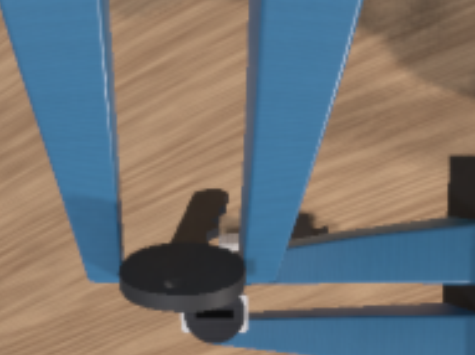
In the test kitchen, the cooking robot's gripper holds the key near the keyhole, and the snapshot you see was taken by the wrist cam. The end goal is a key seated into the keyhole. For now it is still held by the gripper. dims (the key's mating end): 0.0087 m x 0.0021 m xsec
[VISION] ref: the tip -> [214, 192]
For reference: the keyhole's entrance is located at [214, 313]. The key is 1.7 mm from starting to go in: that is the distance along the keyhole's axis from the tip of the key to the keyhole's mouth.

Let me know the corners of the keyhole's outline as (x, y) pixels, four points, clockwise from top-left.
[195, 308], [233, 308], [233, 319], [195, 318]
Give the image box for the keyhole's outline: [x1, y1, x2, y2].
[195, 308, 233, 319]
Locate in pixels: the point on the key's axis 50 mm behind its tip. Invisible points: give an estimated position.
[176, 289]
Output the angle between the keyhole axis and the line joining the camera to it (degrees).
12 degrees
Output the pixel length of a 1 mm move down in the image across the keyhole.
4.1
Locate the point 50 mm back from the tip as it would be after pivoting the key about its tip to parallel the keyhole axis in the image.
[237, 199]
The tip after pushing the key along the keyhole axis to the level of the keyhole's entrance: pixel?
[214, 192]
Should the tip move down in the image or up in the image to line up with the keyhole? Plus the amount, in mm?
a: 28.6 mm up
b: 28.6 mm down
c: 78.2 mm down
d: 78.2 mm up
b
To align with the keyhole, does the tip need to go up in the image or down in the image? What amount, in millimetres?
Down, 28.6 mm
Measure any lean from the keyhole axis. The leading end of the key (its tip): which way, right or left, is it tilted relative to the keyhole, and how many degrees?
Right, 11°
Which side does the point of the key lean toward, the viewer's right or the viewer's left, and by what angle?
The viewer's right, 11°
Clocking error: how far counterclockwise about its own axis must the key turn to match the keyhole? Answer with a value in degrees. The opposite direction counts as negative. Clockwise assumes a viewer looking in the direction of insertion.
0
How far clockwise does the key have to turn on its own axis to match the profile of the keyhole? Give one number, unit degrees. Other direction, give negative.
0
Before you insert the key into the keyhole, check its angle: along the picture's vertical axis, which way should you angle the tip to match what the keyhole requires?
Down
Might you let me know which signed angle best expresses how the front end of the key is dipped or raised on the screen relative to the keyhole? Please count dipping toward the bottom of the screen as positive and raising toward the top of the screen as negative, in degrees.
-18°
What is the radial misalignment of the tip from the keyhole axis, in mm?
28.7 mm
